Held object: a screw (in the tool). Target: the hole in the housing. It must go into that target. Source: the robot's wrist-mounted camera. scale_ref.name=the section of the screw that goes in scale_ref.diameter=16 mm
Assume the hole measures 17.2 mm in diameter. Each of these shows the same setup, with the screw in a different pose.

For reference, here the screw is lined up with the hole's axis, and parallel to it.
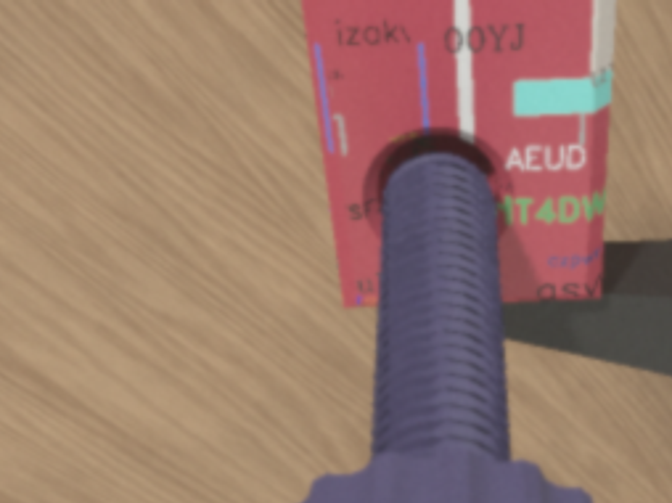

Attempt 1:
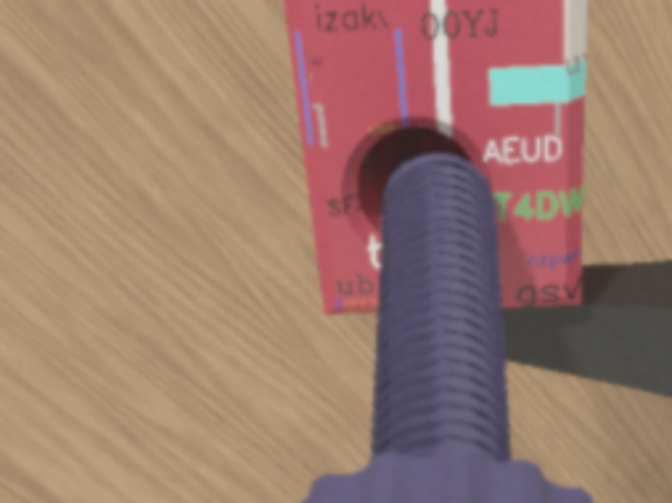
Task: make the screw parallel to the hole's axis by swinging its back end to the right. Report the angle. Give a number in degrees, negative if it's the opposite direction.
-0.4

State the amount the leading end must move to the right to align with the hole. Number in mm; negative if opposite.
-3

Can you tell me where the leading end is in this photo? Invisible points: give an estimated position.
(438, 204)

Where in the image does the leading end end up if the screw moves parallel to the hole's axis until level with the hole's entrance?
(438, 194)

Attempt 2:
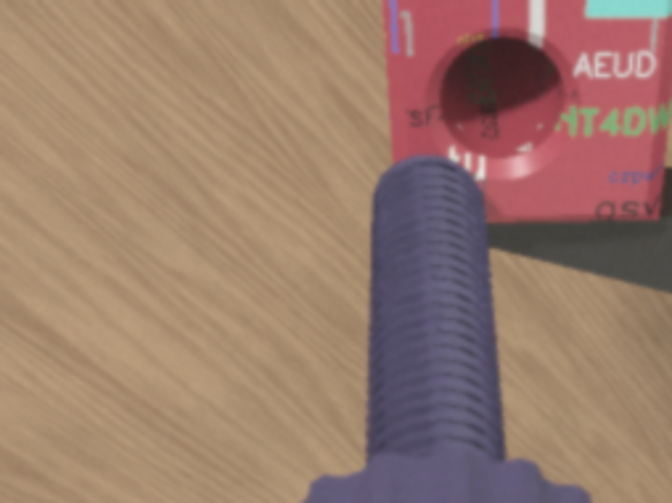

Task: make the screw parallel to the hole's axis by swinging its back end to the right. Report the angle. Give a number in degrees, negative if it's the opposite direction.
-1.1

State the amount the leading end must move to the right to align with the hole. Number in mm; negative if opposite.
11

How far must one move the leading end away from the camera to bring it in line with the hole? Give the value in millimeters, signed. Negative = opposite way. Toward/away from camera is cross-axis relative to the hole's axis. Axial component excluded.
-10

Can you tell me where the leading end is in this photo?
(427, 204)

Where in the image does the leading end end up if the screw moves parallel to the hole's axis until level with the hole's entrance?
(427, 176)
